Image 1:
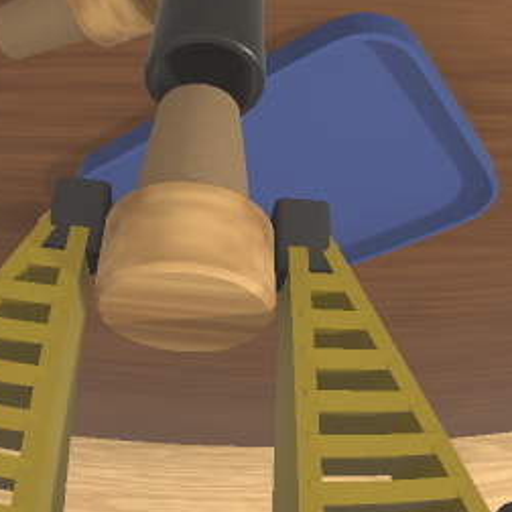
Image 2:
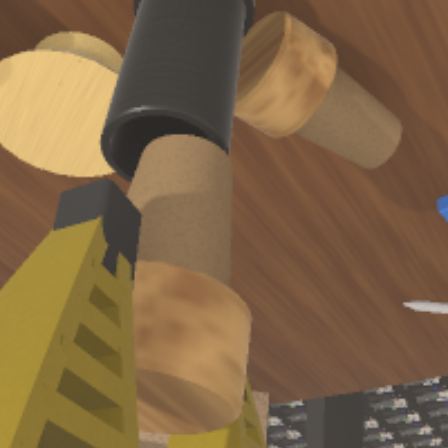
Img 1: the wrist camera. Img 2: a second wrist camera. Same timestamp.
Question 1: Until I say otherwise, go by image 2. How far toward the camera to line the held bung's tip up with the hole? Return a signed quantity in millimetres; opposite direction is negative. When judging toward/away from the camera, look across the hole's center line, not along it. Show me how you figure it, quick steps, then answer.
Image 2: leading end at [186, 166], hole at [163, 154]
Image 1: leading end at [198, 115], hole at [204, 83]
Let g be the gap along the axis, d the offset away from image 2's camera, and s the offset to the right in image 2
s ≈ 4.6 mm
In image 2 it looks 1.3 mm out along the axis: 0.76 g + 0.65 d - 0.02 s = 1.3
In image 1 it looks 6.5 mm out along the axis: 0.67 g - 0.42 d + 0.61 s = 6.5
Solving: g = 4.0 mm, d = -2.5 mm
So: -2.5
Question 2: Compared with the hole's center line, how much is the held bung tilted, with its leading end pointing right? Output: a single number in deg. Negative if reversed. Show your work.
Leading end at [186, 166]
30 mm back along its center line: [158, 313]
If it were straight, that would be at [163, 314]
The difference has a component of 4.2 px left
At about 6.51 px/mm, that's 4.2 / 6.51 = 0.6 mm
Its rear end leans asin(0.6 / 30) = 1° that way, so its leading end points right
So: 1
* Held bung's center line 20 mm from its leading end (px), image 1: [192, 192]
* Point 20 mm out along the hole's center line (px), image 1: [197, 158]
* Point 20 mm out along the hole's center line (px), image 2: [146, 243]
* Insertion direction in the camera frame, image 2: [0.09, -0.77, 0.63]
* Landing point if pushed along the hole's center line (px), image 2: [189, 149]
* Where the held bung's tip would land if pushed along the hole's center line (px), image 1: [200, 101]
